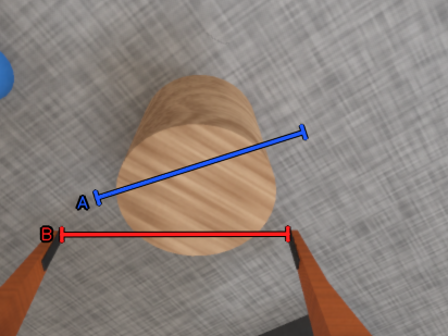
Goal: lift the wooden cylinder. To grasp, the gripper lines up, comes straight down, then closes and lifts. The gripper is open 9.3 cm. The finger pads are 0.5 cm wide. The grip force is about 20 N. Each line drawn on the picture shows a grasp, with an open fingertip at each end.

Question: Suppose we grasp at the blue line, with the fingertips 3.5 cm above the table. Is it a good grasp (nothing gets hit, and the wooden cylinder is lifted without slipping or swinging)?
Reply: Yes
